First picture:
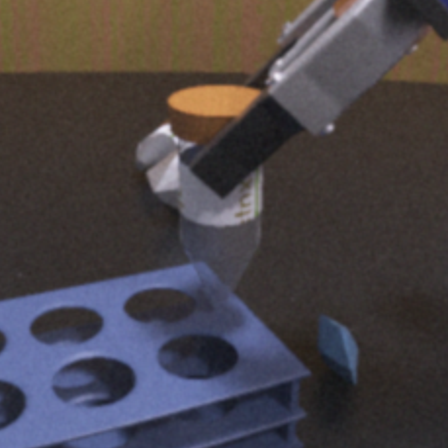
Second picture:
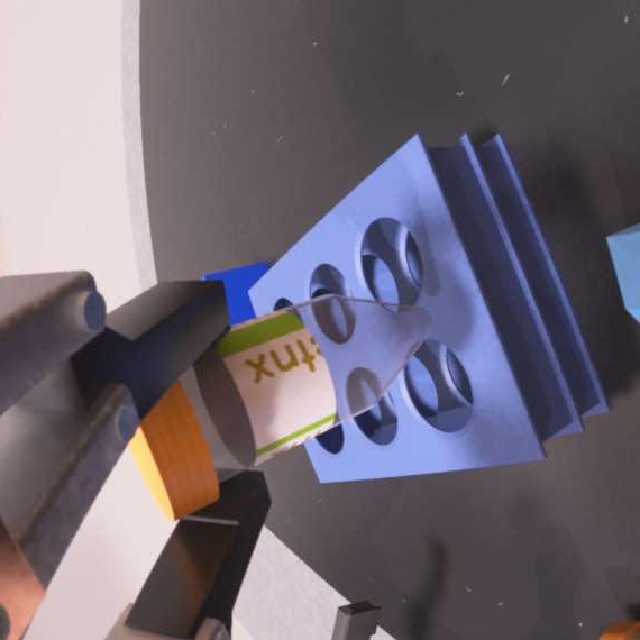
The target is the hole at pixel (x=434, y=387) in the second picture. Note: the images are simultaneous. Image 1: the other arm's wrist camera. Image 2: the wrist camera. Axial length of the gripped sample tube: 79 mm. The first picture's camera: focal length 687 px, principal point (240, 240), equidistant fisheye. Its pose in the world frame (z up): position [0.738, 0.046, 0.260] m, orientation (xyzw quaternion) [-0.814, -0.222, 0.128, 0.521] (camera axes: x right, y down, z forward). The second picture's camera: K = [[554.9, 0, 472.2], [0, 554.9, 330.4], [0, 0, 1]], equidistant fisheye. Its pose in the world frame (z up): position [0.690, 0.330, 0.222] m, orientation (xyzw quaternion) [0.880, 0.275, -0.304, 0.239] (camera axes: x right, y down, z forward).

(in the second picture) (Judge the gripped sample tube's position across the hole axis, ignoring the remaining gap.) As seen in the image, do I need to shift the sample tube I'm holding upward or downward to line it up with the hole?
downward
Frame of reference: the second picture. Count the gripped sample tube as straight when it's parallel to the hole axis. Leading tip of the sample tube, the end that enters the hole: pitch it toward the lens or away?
Away
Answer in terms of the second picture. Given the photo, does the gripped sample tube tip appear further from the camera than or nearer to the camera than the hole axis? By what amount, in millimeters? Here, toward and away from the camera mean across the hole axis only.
17.5 mm nearer
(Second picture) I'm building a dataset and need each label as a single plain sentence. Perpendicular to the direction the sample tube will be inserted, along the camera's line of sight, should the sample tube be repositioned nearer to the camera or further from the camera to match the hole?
It should be repositioned further from the camera.
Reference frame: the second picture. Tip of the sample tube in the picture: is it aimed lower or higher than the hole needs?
higher
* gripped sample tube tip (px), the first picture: (219, 298)
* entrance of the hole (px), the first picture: (197, 353)
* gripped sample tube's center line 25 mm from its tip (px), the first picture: (220, 240)
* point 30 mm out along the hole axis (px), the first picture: (197, 280)
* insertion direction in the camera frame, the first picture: [-0.02, 0.90, 0.43]
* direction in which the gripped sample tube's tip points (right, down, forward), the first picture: [-0.02, 0.88, 0.48]
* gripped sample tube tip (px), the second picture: (423, 320)
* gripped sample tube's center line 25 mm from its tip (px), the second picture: (346, 351)
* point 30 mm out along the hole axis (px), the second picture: (354, 423)
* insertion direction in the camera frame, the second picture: [0.67, -0.25, 0.70]
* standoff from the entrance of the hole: 9.2 mm
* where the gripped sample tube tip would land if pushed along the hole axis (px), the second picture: (447, 312)
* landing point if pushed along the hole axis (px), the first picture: (219, 318)
